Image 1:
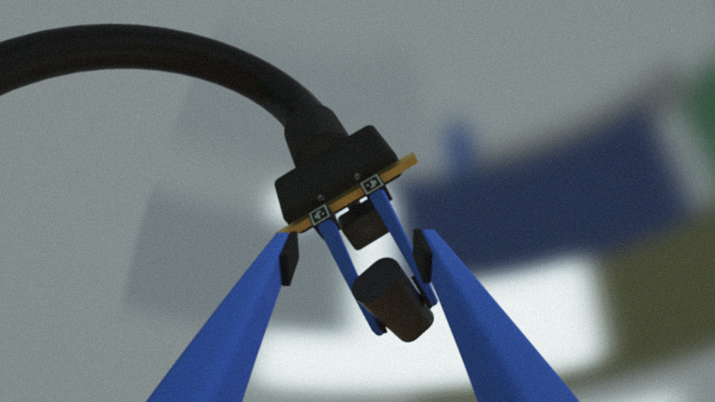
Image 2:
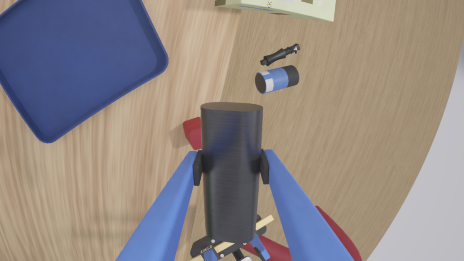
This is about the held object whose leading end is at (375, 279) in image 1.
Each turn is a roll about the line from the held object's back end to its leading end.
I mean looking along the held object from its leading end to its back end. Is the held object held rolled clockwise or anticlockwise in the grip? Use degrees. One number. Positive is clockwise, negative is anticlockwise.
-13
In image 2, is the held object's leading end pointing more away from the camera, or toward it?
away
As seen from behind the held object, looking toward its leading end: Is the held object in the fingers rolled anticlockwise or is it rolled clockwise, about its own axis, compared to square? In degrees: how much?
clockwise, 13°
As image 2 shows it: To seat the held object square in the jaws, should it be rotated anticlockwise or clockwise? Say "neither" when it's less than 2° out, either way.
anticlockwise
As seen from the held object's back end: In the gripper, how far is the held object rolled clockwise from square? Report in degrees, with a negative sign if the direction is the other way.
13
